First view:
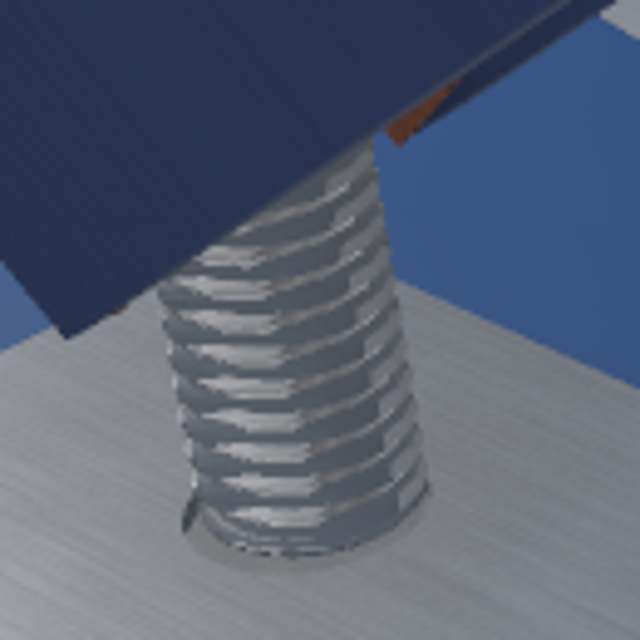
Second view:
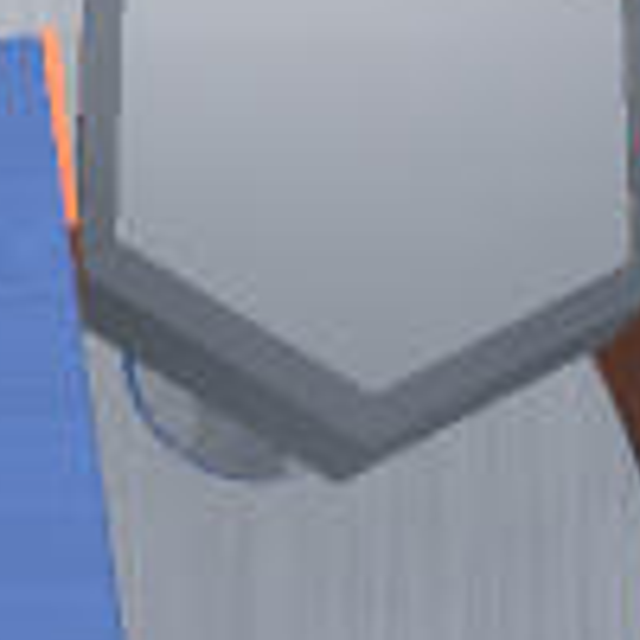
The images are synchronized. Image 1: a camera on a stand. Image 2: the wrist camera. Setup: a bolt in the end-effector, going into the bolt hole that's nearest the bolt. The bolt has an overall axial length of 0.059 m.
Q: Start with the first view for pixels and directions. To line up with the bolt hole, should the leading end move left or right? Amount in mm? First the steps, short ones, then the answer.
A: Leading end at (315, 499), bolt hole at (307, 506)
Gap along the axis ≈ 1.0 mm
Pushed straight in, it lands at (316, 510)
Its miss has a component of 8.9 px right
Scale that way ≈ 11.89 px/mm
Offset = 8.9 / 11.89 = 0.7 mm
So: 0.7 mm left
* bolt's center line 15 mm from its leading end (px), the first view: (288, 351)
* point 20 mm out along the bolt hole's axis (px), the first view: (271, 308)
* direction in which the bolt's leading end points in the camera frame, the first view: [0.01, 0.84, 0.54]
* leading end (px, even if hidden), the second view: (258, 359)
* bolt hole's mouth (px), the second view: (255, 348)
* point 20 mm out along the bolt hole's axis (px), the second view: (285, 282)
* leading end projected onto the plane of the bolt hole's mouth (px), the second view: (257, 362)
